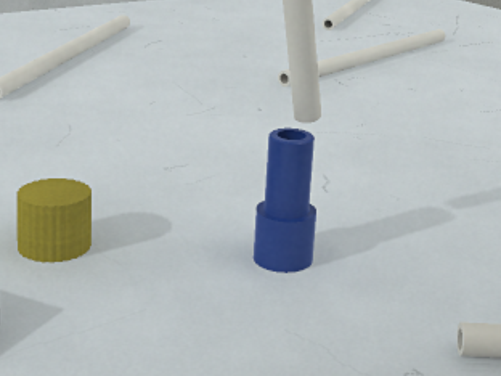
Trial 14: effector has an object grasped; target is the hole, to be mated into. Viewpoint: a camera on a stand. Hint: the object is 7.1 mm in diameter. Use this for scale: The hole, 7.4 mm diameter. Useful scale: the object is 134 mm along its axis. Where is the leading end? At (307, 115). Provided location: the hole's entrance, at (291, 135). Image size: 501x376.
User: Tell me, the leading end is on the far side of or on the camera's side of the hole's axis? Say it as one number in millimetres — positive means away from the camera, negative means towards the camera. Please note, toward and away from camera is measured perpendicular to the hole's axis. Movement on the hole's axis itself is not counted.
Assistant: 5.8
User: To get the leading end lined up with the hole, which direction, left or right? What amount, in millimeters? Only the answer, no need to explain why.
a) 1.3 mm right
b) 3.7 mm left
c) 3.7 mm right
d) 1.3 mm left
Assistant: b
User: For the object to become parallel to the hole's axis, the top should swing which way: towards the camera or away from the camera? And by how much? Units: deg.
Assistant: Away, 13.9°
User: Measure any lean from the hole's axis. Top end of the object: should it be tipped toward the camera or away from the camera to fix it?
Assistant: away
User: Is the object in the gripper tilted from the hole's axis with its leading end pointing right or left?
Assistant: Right
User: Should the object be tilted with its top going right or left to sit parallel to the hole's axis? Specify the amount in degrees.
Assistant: Right, 8.1°
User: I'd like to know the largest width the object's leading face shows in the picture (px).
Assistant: 28 px
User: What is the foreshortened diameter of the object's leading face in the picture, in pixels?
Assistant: 14 px
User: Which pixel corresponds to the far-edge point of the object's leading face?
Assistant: (307, 108)
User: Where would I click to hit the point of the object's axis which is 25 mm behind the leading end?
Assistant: (299, 27)
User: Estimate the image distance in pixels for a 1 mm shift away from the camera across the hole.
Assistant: 1.3
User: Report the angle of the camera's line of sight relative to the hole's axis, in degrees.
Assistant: 70.9°
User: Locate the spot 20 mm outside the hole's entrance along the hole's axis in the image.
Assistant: (297, 57)
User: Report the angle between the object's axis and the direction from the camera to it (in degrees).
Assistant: 58.5°
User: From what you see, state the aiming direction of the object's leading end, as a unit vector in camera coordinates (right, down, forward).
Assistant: [0.07, 0.87, 0.49]
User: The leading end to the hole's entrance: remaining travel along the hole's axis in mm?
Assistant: 3.5 mm
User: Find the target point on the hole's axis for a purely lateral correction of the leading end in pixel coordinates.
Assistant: (292, 121)
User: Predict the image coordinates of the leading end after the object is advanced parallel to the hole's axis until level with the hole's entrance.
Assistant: (306, 128)
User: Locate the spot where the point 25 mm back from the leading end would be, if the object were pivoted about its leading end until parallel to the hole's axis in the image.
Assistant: (315, 19)
